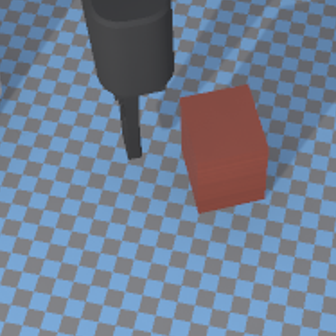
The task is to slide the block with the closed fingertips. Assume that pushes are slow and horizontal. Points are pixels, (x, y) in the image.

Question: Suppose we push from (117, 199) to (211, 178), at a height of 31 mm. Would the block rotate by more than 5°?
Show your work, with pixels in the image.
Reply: In the image, it goes mostly right.
The center of mass is at (223, 149). Projected to the push's height, it's at (223, 141).
The push's line passes below the center of mass.
Pushing right, below the center of mass, turns it counterclockwise.
Answer: Yes
